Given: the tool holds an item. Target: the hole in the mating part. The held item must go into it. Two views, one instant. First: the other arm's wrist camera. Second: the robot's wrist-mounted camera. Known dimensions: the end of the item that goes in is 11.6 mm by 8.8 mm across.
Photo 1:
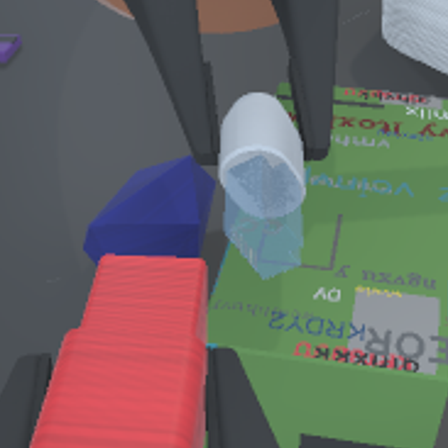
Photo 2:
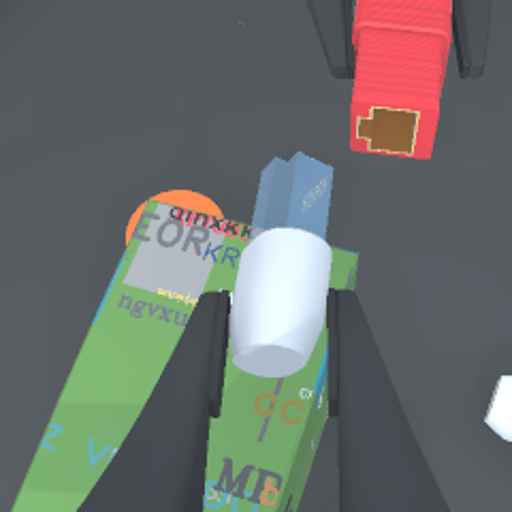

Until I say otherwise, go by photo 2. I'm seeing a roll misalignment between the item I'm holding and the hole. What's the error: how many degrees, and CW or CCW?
31° CW
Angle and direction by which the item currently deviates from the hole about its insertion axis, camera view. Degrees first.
31° clockwise
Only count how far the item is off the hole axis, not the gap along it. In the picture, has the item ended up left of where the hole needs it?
Yes
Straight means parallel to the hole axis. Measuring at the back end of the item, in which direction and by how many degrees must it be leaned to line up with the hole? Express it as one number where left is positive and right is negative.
+2°
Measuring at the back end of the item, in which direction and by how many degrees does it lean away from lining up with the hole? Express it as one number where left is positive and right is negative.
-2°
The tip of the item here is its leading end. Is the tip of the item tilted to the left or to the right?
The tip is tilted to the left.
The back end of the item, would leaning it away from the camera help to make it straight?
Yes
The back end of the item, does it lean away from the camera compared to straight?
No
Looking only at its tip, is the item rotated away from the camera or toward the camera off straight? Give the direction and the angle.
Away from the camera, 7°
